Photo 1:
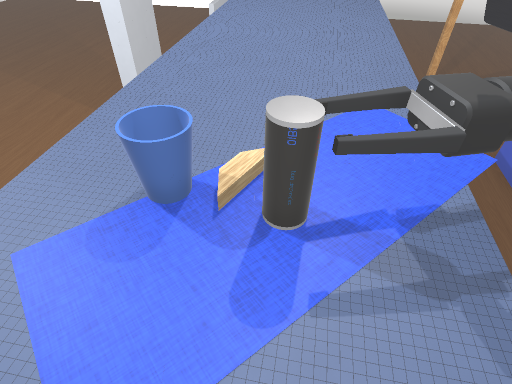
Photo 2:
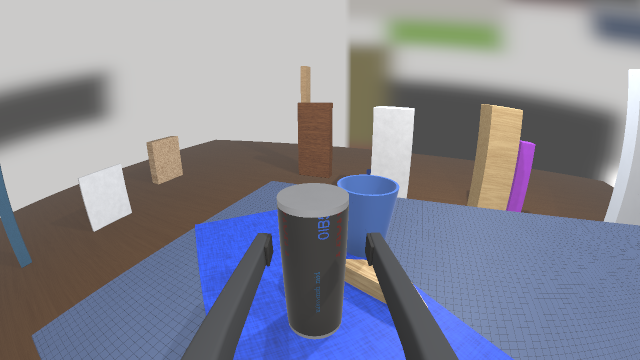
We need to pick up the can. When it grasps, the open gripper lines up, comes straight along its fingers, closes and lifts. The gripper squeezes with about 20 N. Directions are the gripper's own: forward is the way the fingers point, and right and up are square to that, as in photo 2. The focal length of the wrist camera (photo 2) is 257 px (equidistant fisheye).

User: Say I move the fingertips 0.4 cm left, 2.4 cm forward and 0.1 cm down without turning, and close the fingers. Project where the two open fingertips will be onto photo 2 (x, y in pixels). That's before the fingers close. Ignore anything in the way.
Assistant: [273, 227] and [355, 227]

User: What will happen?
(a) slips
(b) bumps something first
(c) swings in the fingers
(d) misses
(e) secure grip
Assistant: e
